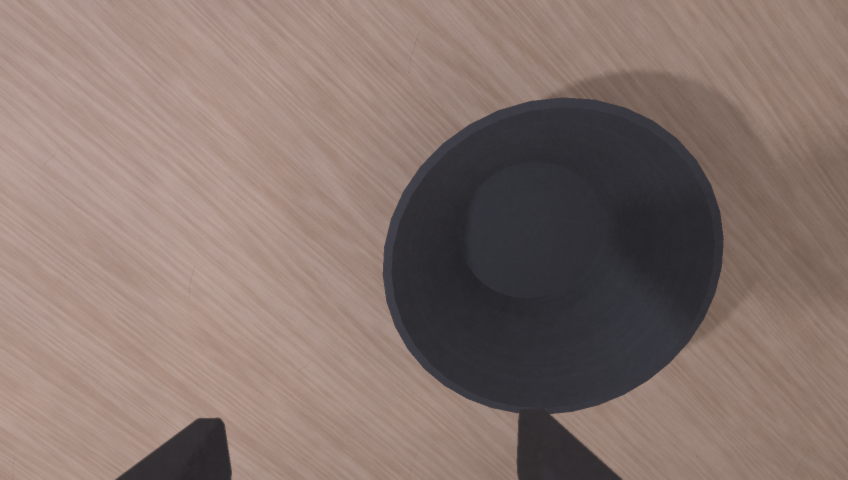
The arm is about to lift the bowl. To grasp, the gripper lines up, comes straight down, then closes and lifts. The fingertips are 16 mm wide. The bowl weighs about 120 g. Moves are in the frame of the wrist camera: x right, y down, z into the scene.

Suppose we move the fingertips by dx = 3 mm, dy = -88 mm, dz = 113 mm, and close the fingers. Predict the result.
A finger hits the bowl on the way in.

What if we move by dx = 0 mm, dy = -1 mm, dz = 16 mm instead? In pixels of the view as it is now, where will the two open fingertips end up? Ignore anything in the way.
[249, 422] and [507, 415]

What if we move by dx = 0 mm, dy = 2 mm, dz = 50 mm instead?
[281, 396] and [492, 391]

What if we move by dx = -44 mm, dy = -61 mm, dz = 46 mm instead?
[126, 183] and [342, 178]

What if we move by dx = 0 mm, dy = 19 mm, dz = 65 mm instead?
[292, 438] and [486, 432]

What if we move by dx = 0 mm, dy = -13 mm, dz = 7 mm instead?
[237, 378] and [513, 371]

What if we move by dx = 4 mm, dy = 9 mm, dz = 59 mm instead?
[301, 414] and [501, 409]
